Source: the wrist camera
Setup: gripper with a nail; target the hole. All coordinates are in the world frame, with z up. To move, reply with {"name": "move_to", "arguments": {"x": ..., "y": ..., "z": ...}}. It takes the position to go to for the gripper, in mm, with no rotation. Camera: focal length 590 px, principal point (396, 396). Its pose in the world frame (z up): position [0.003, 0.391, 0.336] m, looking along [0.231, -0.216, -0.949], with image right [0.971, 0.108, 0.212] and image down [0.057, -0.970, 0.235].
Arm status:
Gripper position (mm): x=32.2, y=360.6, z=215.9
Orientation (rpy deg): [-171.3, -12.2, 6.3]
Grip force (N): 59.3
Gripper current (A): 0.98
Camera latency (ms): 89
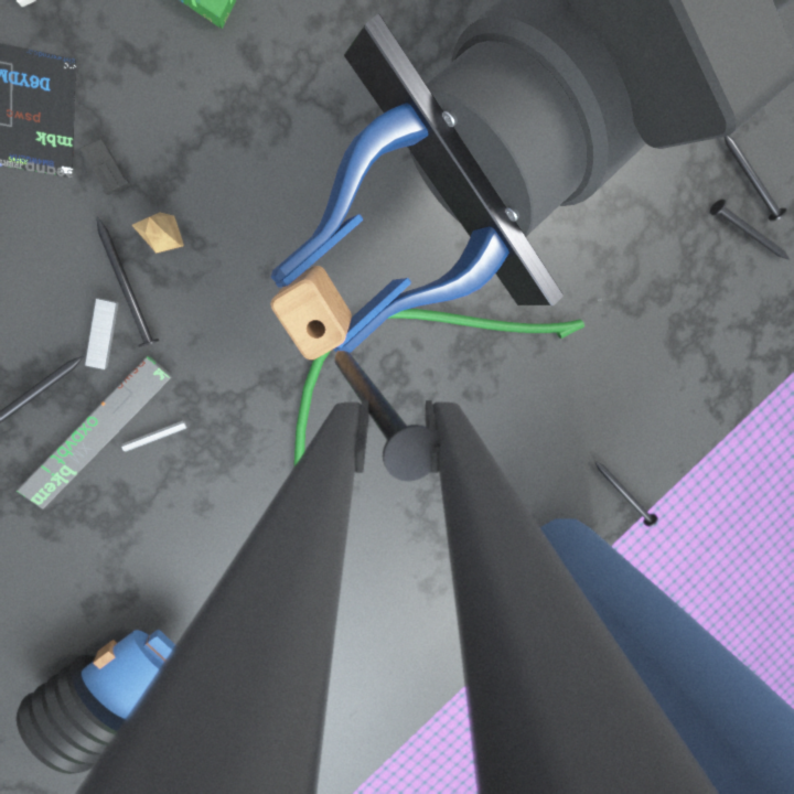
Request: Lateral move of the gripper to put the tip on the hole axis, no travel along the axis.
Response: {"name": "move_to", "arguments": {"x": 25.4, "y": 365.9, "z": 215.4}}
